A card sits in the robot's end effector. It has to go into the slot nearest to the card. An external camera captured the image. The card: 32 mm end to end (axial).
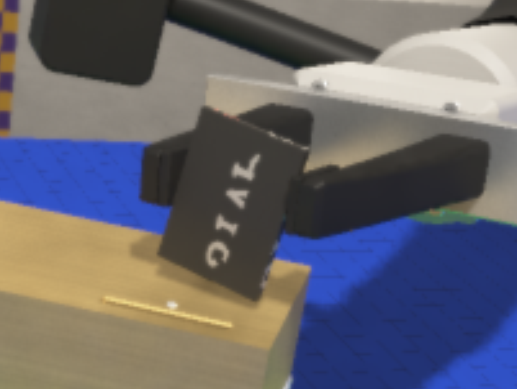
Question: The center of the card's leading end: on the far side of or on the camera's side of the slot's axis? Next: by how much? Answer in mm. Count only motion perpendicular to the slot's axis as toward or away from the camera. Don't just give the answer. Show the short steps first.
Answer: Leading end at (207, 278), slot at (166, 313)
Gap along the axis ≈ 3.6 mm
Pushed straight in, it lands at (204, 294)
Its miss has a component of 24.2 px away from the camera
Scale that way ≈ 1.54 px/mm
Offset = 24.2 / 1.54 = 15.7 mm
Answer: 15.7 mm to the far side
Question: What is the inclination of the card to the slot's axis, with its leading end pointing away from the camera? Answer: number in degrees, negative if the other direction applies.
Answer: 1
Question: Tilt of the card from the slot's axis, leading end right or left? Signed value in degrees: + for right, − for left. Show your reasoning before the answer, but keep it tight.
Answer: Leading end at (207, 278)
30 mm back along its center line: (252, 137)
If it were straight, that would be at (232, 131)
The difference has a component of 21.0 px right
At about 5.14 px/mm, that's 21.0 / 5.14 = 4.1 mm
Its rear end leans asin(4.1 / 30) = 8° that way, so its leading end points left
Answer: -8
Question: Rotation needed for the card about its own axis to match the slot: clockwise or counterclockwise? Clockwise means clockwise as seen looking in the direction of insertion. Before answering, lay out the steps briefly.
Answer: Across its leading end, its midline runs from (159, 254) to (257, 302)
Matched to the slot, that would run from (152, 258) to (263, 298)
So it's rolled about 18° clockwise
Answer: counterclockwise
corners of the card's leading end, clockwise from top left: (156, 255), (162, 254), (259, 301), (255, 302)
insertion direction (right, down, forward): [-0.16, 0.91, 0.37]
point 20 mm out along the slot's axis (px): (181, 212)
